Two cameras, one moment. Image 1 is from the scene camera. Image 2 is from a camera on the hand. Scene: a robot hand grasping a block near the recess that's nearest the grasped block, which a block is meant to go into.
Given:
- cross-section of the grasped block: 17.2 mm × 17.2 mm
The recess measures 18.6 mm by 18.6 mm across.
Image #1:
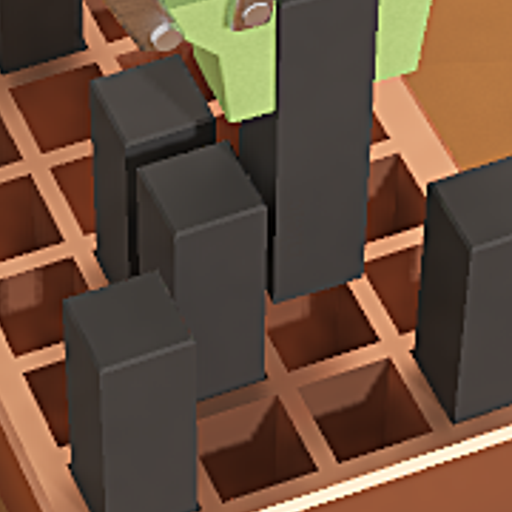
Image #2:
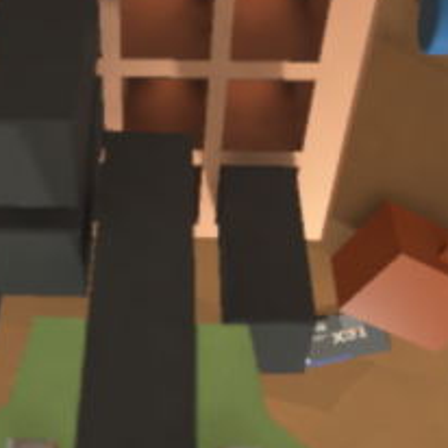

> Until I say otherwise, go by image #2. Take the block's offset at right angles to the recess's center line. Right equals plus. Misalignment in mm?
-3 mm
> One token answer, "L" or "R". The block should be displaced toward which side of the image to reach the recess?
R
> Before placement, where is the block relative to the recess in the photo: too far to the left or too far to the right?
It's too far to the left.
